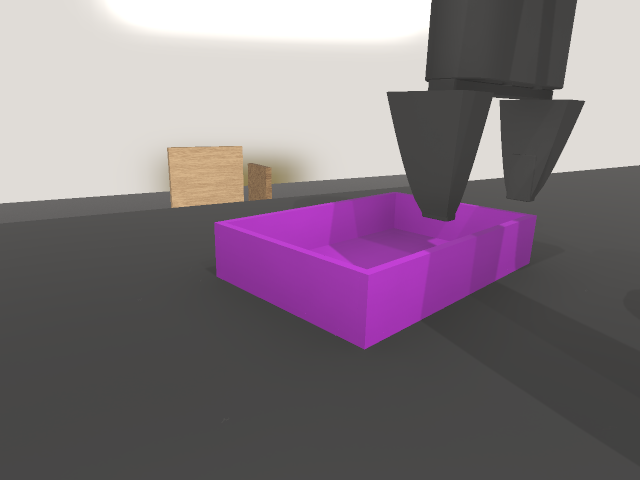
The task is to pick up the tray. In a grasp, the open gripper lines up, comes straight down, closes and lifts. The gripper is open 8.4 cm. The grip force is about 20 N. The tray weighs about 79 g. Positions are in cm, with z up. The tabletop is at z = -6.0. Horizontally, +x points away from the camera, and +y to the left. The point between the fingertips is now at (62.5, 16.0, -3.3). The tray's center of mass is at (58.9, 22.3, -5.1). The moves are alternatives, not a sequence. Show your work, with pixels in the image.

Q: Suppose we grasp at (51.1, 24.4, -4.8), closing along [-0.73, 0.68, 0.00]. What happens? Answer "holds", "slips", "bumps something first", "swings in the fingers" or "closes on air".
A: Open fingertips: (268, 352) and (419, 281)
Their height above the table: 1.2 cm
Way in: a finger hits the tray at (440, 249).
Answer: bumps something first

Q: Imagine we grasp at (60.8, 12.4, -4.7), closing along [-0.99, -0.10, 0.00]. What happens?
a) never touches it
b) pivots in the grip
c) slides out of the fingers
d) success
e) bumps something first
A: Open fingertips: (516, 221) and (608, 262)
Their height above the table: 1.3 cm
Way in: clear.
Between the pads: nothing. They close 0.9 cm to the side of it.
Answer: a

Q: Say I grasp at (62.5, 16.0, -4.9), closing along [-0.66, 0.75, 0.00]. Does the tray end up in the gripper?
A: Open fingertips: (439, 245) and (513, 224)
Their height above the table: 1.1 cm
Way in: clear.
The fingers overlap it by 1.7 cm from their tips.
Width at the pads: 0.4 cm
Once gripped, the pads press on it head-on.
Weight: about 79 g
Center of mass: (384, 253), 7.2 cm horizontally from the middle of where it's gripped
The pads can hold that.
Answer: Yes.

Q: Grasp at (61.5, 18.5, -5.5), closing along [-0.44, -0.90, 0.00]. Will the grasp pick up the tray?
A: Open fingertips: (375, 237) and (521, 258)
Their height above the table: 0.5 cm
Way in: a finger hits the tray at (529, 216).
Answer: No.
